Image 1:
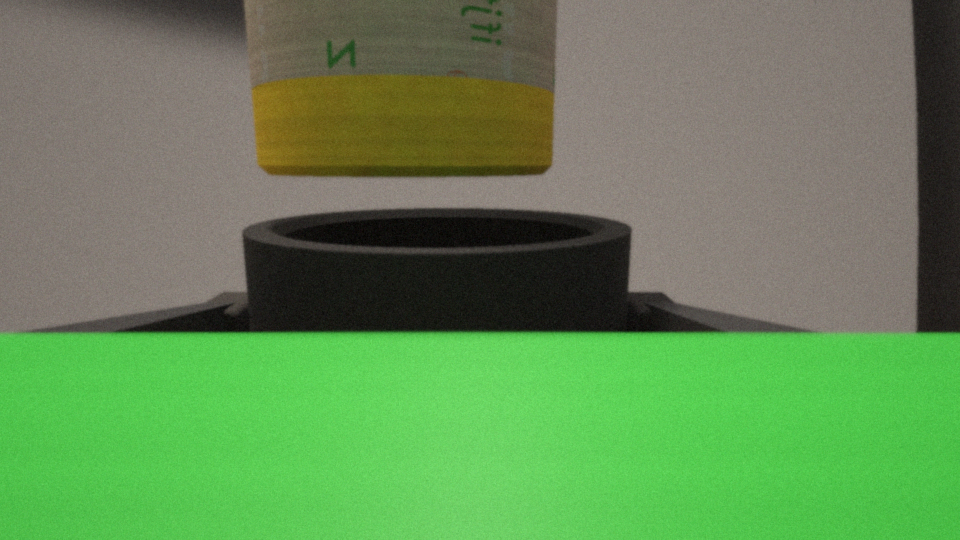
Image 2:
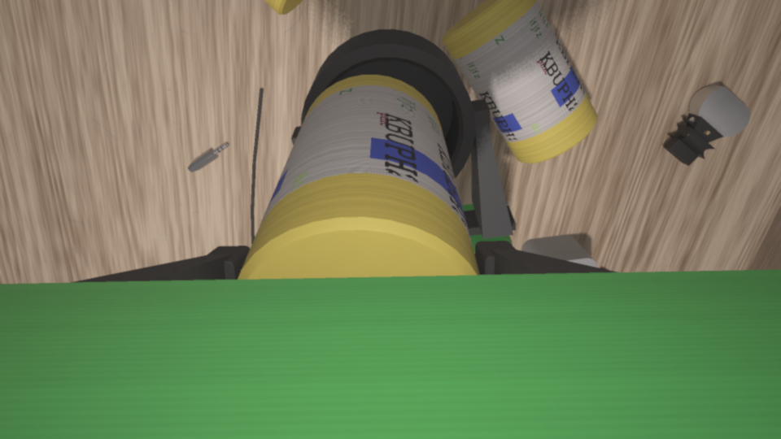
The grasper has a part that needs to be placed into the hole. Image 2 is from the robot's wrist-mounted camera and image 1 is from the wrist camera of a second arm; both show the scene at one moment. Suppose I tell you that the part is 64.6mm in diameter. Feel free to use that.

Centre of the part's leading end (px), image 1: [410, 173]
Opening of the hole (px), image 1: [441, 223]
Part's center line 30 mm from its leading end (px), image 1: [406, 33]
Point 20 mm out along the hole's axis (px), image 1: [440, 133]
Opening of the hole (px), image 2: [388, 135]
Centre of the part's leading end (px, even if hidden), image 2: [372, 143]
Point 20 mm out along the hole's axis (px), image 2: [388, 153]
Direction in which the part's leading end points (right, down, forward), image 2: [-0.01, -0.56, 0.83]
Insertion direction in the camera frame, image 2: [-0.01, -0.56, 0.83]
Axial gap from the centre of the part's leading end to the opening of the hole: 11.1 mm
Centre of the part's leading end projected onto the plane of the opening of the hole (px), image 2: [373, 134]
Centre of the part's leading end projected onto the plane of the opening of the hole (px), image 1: [411, 222]
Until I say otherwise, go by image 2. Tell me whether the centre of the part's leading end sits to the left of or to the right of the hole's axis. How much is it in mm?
Left, 7.4 mm
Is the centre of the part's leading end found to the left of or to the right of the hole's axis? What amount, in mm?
Left, 7.4 mm
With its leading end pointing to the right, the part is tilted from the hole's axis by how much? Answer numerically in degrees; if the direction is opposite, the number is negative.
0
